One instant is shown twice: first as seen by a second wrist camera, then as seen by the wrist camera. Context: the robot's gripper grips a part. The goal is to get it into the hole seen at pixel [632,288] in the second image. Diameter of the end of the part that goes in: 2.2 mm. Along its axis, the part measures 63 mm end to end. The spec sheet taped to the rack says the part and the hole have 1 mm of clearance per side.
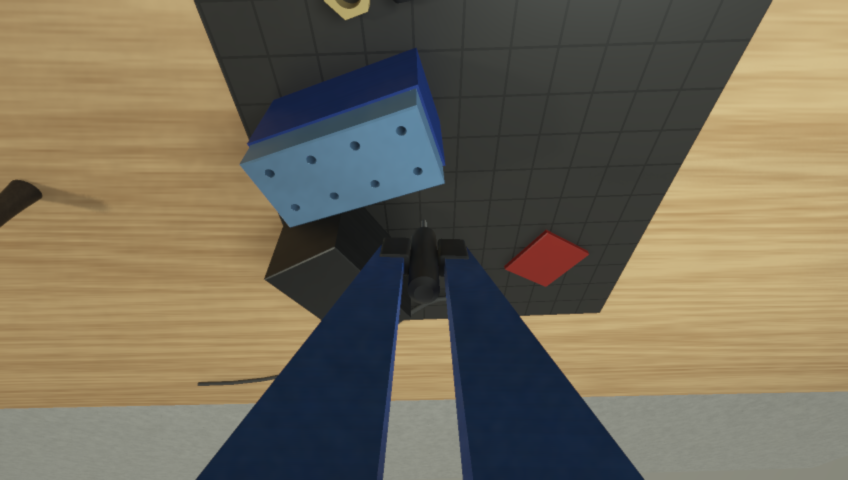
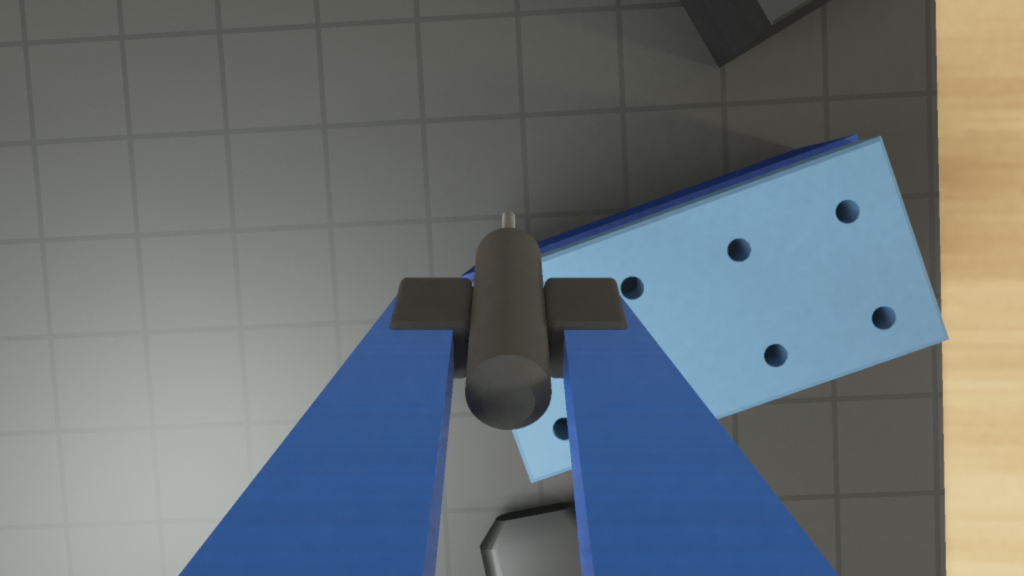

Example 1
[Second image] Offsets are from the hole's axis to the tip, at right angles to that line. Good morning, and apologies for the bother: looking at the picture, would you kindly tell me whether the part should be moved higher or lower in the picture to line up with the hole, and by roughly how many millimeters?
Lower, by 14 mm

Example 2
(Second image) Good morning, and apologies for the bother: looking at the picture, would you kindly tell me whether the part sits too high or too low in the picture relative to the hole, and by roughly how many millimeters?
Too high, by 14 mm

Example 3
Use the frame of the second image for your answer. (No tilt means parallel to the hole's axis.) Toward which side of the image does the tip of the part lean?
Left

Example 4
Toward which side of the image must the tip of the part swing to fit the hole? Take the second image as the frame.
Right

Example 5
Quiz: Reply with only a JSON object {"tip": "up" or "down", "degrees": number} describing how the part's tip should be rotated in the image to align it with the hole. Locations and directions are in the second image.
{"tip": "down", "degrees": 20}
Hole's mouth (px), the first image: (374, 184)
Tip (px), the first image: (423, 219)
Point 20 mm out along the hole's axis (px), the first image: (371, 212)
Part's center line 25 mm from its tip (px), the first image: (423, 241)
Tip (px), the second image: (508, 210)
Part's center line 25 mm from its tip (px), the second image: (508, 267)
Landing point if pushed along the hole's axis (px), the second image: (510, 210)
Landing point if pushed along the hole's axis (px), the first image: (423, 208)
